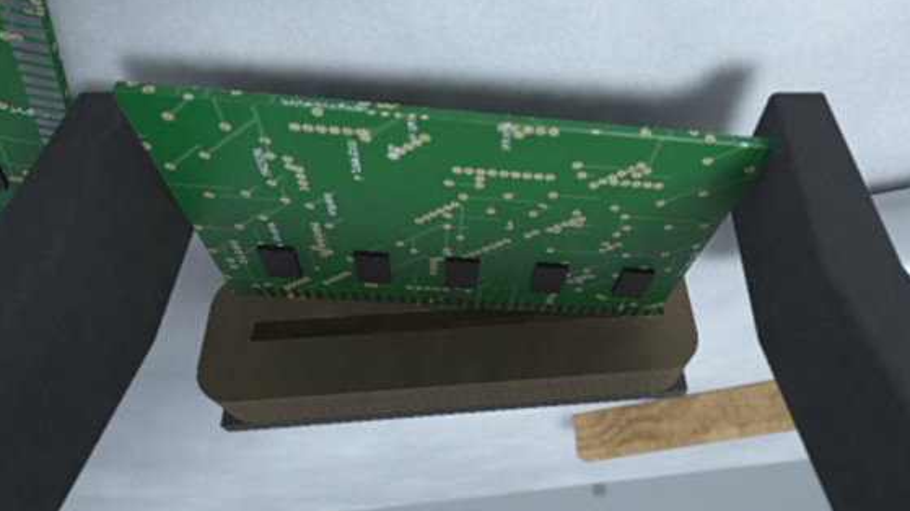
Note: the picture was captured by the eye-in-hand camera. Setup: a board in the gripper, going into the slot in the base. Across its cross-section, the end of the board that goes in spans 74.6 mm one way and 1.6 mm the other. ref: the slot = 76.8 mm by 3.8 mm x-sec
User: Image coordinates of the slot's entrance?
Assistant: [461, 317]
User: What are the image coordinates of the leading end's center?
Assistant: [451, 303]
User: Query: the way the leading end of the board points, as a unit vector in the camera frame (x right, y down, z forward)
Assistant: [-0.13, 0.56, 0.82]
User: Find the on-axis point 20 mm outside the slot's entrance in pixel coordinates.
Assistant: [453, 268]
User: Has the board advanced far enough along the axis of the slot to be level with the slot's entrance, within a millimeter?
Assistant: No
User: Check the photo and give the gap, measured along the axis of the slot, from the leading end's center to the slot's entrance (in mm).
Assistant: 7 mm
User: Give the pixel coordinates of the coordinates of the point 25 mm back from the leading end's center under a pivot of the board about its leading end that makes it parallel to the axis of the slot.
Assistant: [438, 232]
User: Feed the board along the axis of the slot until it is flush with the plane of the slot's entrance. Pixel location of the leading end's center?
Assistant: [454, 317]
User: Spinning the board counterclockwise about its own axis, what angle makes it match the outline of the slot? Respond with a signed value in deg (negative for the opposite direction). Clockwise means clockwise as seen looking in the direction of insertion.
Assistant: 4.9
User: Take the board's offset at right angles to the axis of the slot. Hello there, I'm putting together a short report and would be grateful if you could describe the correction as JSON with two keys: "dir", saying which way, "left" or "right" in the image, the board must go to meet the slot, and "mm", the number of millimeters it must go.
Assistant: {"dir": "right", "mm": 1}
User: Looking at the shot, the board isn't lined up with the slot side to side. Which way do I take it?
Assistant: Right
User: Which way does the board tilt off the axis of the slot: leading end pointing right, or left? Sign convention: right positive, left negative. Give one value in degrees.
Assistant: -5.7
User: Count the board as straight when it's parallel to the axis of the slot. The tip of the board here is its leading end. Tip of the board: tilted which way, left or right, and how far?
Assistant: 5.7° to the left
